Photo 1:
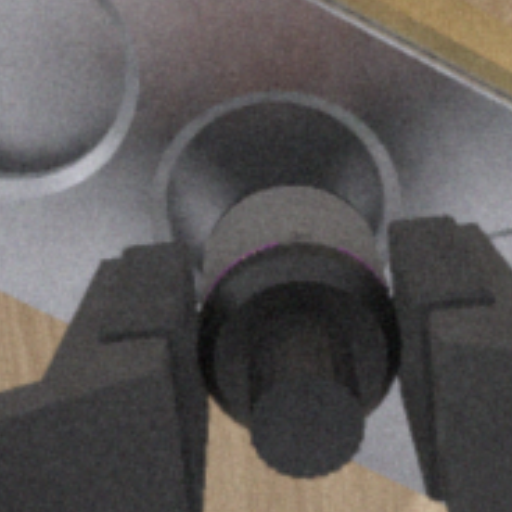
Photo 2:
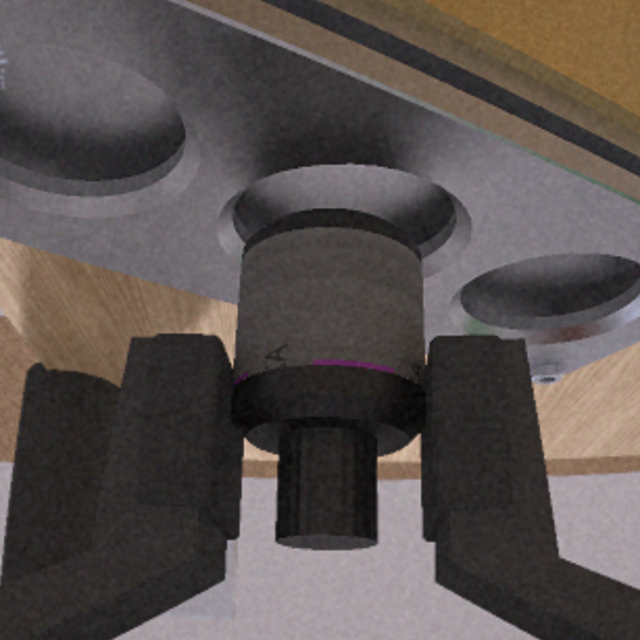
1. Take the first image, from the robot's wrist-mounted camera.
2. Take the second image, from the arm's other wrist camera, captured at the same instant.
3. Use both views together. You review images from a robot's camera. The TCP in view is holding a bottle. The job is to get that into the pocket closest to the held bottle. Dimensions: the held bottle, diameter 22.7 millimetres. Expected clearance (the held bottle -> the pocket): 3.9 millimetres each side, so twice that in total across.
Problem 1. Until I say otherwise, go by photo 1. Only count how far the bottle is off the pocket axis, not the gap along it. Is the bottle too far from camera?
Yes
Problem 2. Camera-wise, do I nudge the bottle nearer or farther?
nearer
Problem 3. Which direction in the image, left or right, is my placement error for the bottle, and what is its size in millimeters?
Right, 2 mm
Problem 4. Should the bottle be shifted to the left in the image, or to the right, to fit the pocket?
It should be shifted to the left.
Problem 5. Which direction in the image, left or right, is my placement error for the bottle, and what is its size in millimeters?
Right, 2 mm
